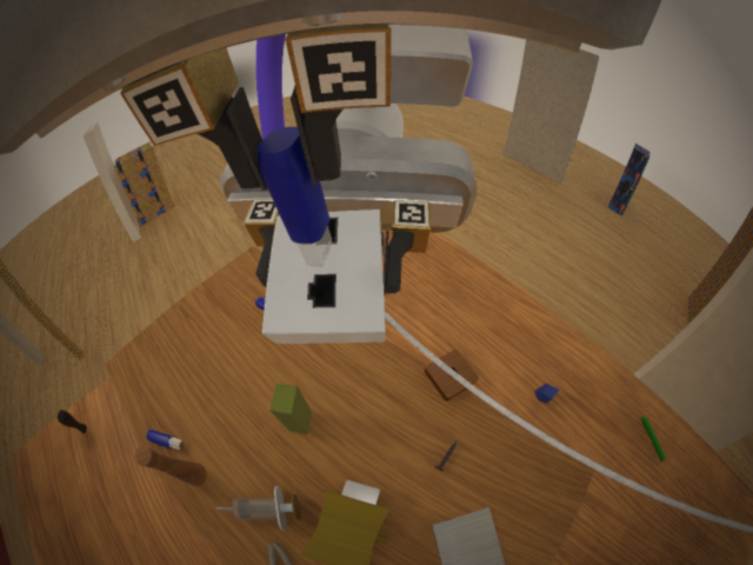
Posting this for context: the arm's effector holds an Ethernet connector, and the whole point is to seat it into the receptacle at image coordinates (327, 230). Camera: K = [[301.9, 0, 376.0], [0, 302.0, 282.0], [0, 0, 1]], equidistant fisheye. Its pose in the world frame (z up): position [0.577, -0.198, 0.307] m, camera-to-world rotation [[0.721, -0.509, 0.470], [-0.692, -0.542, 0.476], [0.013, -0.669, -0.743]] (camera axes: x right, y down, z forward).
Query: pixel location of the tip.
[319, 253]

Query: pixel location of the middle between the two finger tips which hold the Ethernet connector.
[291, 174]

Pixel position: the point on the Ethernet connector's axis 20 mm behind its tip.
[306, 217]

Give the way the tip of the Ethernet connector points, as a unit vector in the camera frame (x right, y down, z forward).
[0.07, 0.51, 0.86]

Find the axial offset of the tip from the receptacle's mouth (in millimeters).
9.3

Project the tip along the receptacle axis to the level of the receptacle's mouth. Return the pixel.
[324, 265]

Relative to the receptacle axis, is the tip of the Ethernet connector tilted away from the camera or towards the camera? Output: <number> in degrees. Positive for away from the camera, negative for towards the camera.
-8

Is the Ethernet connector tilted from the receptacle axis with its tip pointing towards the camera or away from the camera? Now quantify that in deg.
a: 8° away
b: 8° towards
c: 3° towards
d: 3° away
b

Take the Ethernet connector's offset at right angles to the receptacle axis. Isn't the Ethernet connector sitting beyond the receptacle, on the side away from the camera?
No

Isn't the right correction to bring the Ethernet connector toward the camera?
No

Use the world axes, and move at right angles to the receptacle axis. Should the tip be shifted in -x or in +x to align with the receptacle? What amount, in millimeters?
10.8 mm +x

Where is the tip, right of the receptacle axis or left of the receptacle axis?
left

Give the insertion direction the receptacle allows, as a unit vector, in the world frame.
[0.24, 0.21, -0.95]

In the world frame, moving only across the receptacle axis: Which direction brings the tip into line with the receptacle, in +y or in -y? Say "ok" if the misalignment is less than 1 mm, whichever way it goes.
+y

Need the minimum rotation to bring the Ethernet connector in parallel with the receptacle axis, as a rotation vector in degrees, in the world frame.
[7, -3, 1]

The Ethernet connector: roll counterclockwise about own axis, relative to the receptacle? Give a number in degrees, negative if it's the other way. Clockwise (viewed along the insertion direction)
-14

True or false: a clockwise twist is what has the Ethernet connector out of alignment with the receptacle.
True
